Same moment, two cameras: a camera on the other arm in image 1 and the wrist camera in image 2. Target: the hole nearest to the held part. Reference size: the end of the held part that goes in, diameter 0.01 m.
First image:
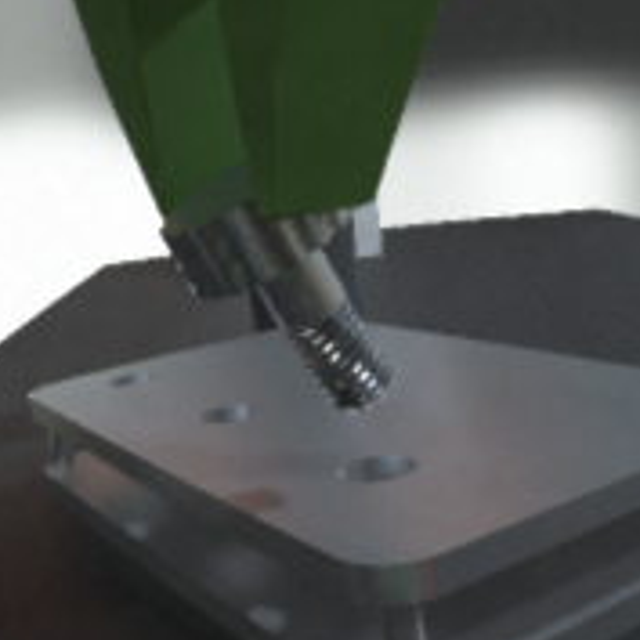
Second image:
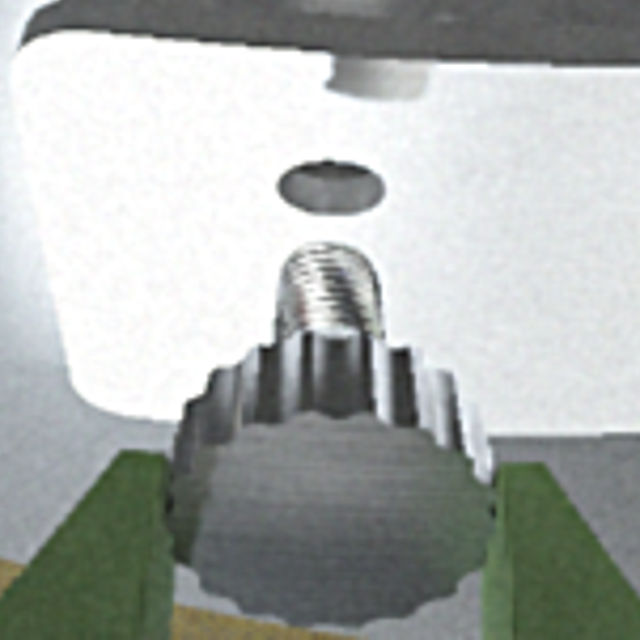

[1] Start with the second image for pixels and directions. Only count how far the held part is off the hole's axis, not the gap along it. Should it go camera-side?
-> No.
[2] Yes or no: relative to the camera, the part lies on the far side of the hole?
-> No
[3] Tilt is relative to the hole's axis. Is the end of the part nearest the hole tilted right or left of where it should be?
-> left
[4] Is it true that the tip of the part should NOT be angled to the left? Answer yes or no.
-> yes
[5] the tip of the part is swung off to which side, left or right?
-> left
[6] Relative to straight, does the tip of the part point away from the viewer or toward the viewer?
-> away
